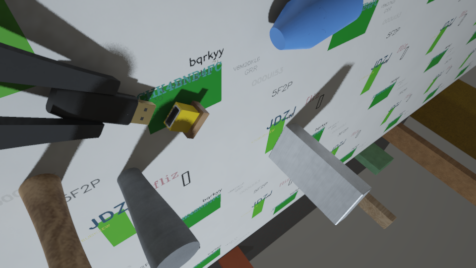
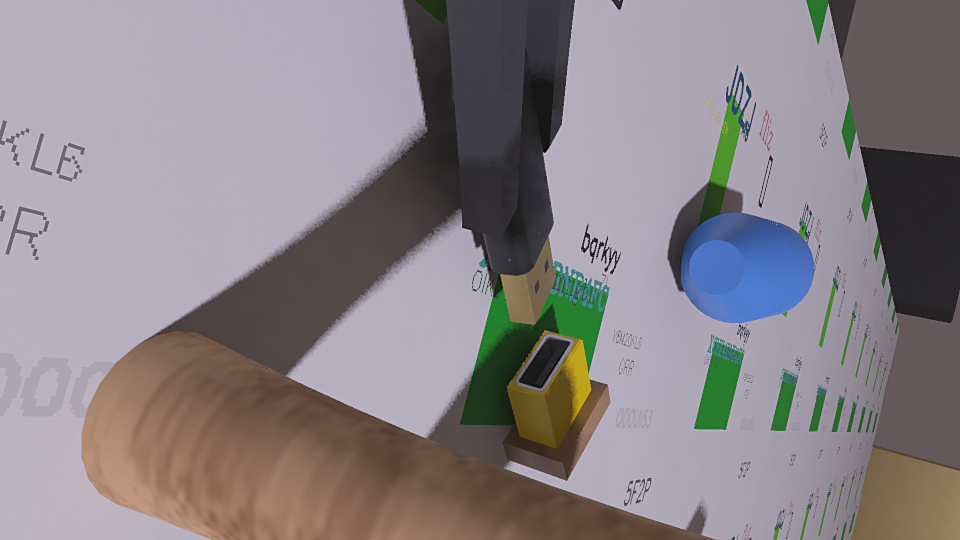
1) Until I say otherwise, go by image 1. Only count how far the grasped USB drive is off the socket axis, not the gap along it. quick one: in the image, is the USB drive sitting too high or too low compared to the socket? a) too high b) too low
b
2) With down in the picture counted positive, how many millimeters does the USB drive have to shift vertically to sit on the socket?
-1 mm
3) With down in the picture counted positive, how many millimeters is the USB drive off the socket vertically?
1 mm
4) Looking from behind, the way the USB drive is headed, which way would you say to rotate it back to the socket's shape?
Clockwise.
